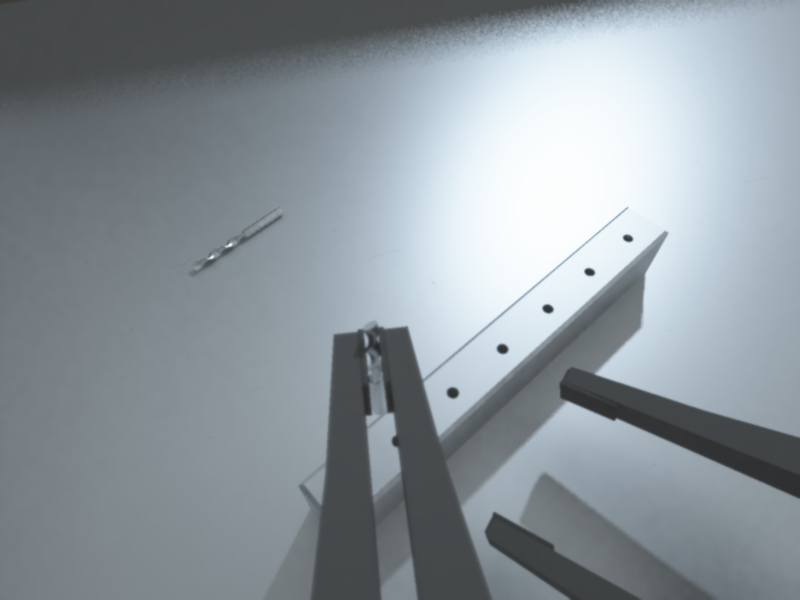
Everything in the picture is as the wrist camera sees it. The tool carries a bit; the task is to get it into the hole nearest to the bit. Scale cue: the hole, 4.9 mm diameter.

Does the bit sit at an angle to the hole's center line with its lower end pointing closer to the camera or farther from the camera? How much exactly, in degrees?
0°
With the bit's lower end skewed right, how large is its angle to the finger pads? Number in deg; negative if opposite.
0
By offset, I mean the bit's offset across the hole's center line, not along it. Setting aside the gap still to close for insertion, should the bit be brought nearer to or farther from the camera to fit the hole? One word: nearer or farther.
nearer
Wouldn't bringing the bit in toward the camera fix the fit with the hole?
Yes
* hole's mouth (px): (398, 441)
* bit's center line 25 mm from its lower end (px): (375, 377)
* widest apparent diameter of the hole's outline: 14 px
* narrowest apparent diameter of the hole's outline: 13 px
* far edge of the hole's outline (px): (397, 434)
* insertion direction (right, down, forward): [0.01, 0.56, 0.83]
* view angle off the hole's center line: 20°
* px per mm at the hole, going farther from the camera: 2.7
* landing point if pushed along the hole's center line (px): (380, 423)
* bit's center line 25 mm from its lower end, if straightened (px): (375, 377)
